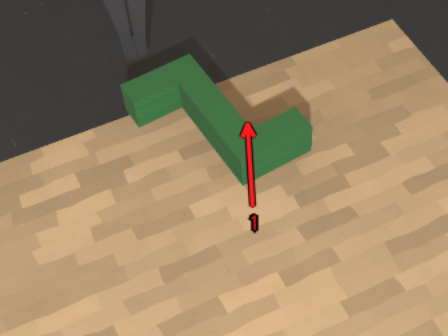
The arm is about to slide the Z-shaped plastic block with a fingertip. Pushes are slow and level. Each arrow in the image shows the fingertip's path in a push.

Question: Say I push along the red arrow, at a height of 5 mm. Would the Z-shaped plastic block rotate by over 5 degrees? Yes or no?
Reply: Yes
